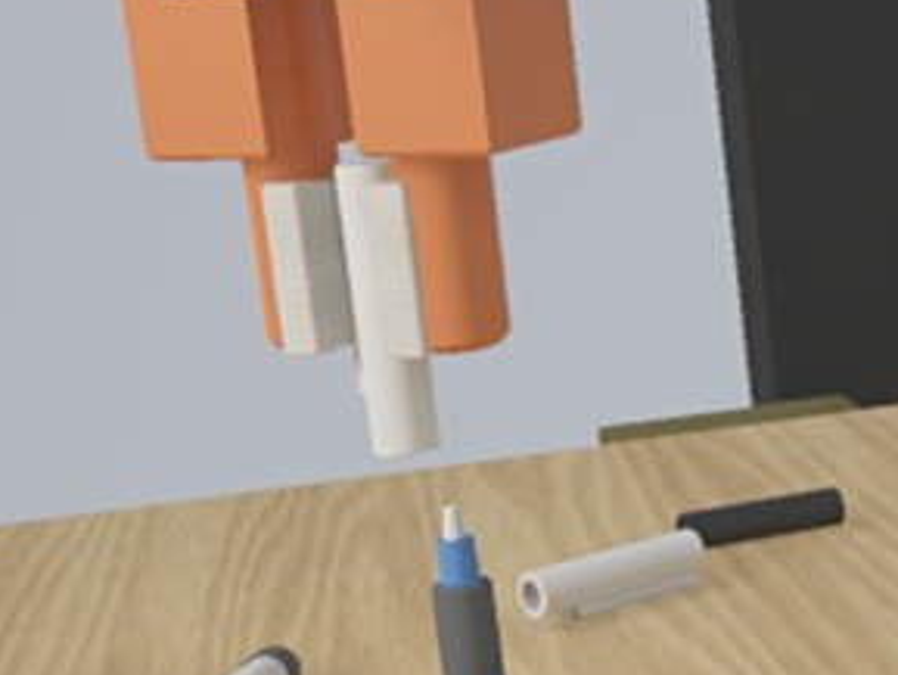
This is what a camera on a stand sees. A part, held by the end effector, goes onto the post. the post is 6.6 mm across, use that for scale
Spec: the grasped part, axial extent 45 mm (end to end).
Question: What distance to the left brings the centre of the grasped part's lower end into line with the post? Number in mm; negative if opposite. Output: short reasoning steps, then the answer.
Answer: Leading end at x=407, y=450, post at x=451, y=507
Gap along the axis ≈ 9.6 mm
Pushed straight on, it lands at x=416, y=510
Its miss has a component of 35.0 px to the left
Scale that way ≈ 6.41 px/mm
Offset = 35.0 / 6.41 = 5.5 mm
Final answer: -5.5

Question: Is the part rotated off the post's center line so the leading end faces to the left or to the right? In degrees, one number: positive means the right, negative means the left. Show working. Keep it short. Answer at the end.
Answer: Leading end at x=407, y=450
30 mm back along its center line: x=382, y=262
If it were straight, that would be at x=381, y=262
The difference has a component of 0.9 px to the right
At about 6.54 px/mm, that's 0.9 / 6.54 = 0.1 mm
Its upper end leans asin(0.1 / 30) = 0° that way
Final answer: 0

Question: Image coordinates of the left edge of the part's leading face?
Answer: x=374, y=454

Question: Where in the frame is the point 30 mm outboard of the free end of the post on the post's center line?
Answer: x=425, y=320

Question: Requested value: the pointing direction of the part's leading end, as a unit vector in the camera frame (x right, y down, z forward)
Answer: [0.09, 0.98, 0.19]
